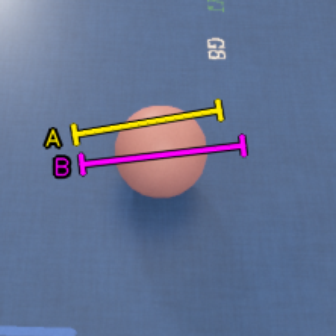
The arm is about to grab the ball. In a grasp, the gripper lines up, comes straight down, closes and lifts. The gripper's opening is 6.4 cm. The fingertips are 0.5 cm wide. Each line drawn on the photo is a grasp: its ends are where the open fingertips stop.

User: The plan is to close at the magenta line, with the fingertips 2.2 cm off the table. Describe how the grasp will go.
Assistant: It's held firmly, and lifts cleanly.
